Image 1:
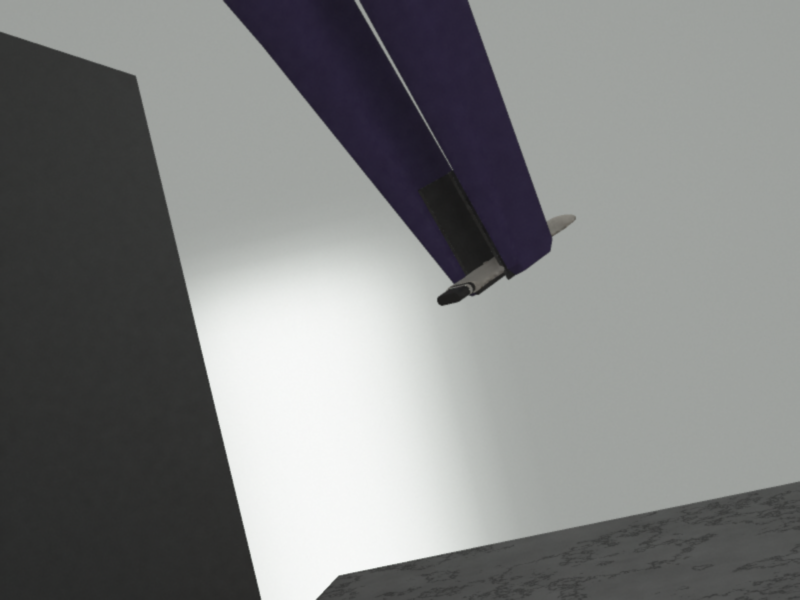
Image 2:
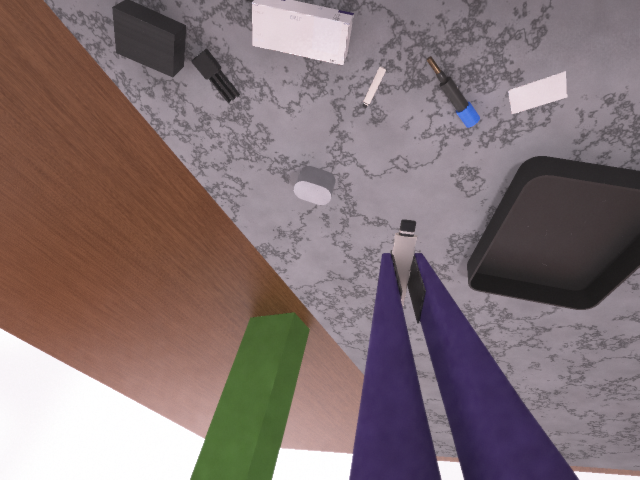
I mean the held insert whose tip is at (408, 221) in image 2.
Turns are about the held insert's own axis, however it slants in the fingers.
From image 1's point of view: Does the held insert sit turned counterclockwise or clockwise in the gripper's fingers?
Clockwise
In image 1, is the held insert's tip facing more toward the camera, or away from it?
Toward
